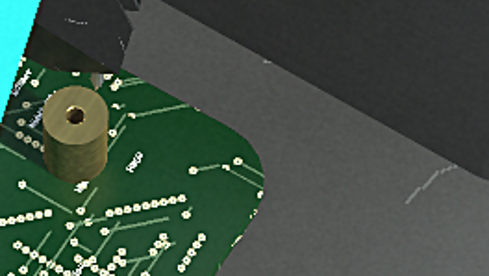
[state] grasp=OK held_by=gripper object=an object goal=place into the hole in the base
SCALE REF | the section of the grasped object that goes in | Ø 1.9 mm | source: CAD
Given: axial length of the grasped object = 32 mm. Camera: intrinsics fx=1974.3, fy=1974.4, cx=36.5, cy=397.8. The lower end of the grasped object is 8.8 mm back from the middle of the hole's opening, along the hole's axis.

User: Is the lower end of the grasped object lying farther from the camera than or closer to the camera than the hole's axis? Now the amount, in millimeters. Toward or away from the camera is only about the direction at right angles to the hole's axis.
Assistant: closer, 0.9 mm
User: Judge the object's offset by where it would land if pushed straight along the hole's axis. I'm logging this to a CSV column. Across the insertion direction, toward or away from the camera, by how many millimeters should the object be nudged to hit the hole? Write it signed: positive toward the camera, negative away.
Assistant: -0.9
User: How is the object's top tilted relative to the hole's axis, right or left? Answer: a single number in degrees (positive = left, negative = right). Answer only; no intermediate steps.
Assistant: -3
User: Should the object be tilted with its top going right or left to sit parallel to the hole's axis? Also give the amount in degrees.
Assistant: left, 3°
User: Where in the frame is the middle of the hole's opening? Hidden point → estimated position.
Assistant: [75, 115]
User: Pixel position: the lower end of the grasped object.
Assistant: [96, 89]
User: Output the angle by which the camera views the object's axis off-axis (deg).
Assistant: 30°
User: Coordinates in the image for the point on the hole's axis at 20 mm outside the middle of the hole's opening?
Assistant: [74, 41]
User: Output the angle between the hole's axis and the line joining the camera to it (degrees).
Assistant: 29°
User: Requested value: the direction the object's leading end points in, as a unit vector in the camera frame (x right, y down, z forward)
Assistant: [-0.03, 0.36, 0.93]
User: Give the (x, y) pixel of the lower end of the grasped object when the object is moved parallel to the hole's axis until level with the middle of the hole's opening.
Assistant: [95, 120]
